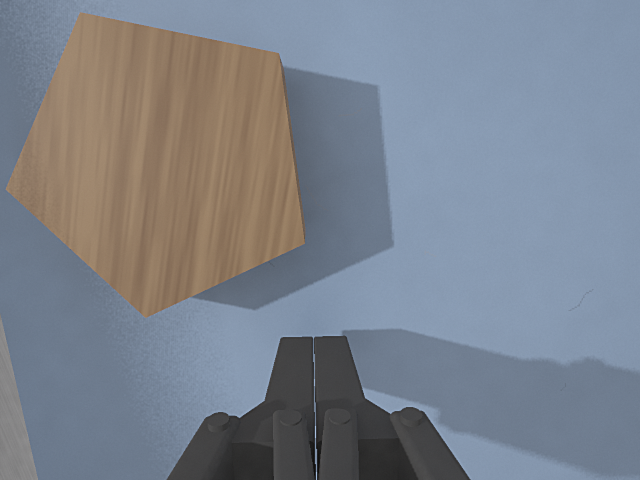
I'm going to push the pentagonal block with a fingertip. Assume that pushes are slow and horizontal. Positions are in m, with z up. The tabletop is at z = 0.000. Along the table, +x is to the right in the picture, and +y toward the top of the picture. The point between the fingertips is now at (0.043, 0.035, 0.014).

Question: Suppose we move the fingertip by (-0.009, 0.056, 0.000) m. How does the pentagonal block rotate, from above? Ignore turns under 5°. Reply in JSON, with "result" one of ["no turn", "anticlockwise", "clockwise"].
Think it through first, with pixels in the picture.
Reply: The push goes from (314, 364) to (279, 178).
In the picture, it goes mostly up.
The center of mass is at (176, 167).
The push's line passes right of the center of mass.
Pushing up, right of the center of mass, turns it counterclockwise.
Answer: {"result": "anticlockwise"}

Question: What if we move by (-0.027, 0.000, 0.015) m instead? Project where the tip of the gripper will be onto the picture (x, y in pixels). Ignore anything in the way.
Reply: (212, 390)

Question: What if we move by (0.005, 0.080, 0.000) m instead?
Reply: (332, 87)

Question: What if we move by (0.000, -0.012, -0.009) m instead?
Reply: (313, 385)
